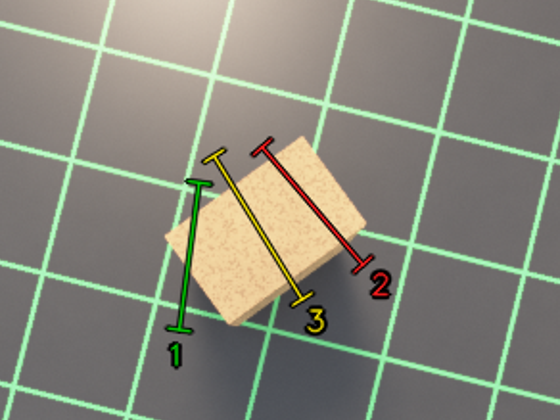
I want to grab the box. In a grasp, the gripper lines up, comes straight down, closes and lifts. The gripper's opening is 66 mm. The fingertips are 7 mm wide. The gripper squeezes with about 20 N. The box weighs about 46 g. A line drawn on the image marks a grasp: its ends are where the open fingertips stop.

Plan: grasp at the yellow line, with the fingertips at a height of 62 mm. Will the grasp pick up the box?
Yes.
